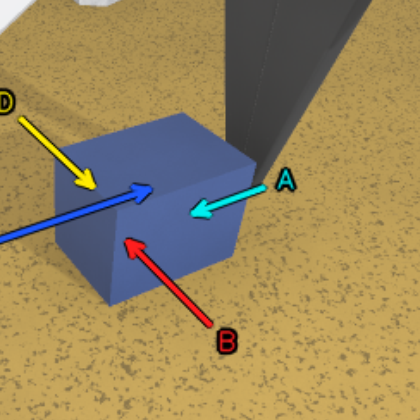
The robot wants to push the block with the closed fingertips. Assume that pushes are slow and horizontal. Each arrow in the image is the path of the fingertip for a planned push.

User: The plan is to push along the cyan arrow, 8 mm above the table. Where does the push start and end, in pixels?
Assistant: From (263, 187) to (193, 213)

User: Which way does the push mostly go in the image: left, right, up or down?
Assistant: left

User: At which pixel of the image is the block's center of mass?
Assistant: (147, 205)

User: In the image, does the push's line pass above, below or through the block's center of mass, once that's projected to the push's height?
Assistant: Through it

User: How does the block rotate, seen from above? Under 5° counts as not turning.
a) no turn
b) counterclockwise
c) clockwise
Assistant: a
